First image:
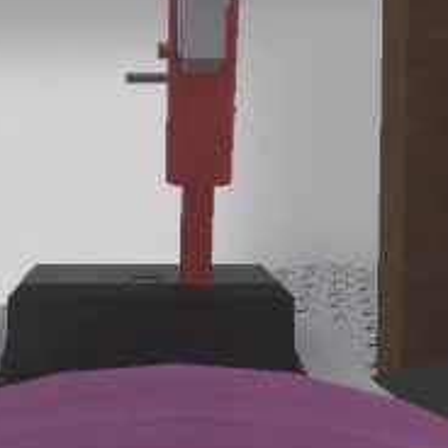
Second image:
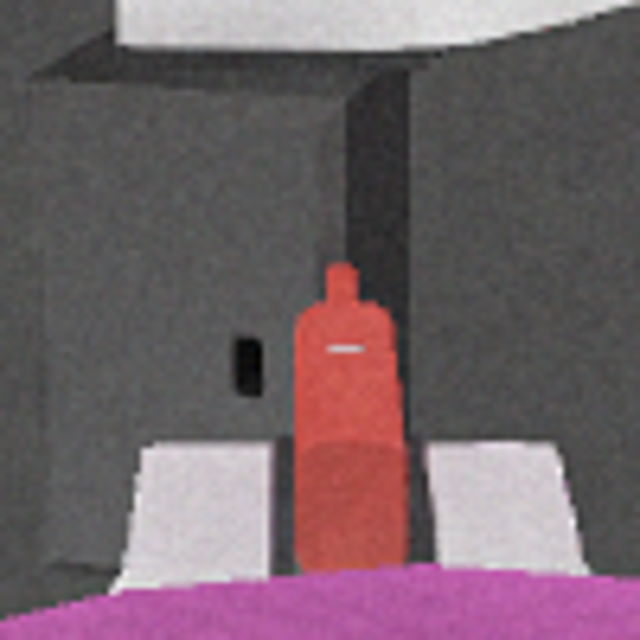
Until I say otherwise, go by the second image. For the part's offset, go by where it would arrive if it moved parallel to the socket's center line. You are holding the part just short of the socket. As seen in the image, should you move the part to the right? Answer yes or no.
No
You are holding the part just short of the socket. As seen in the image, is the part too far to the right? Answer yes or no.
Yes
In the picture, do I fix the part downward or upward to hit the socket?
Fix it downward in the picture.
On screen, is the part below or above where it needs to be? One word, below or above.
above
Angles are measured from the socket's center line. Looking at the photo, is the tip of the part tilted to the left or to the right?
To the left.
